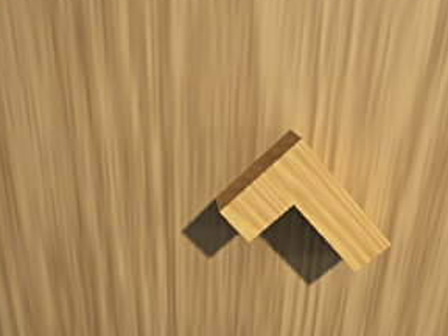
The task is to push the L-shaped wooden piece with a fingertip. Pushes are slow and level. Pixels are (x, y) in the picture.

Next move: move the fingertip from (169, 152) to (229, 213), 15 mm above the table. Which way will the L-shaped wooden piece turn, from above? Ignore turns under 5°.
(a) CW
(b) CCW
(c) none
b
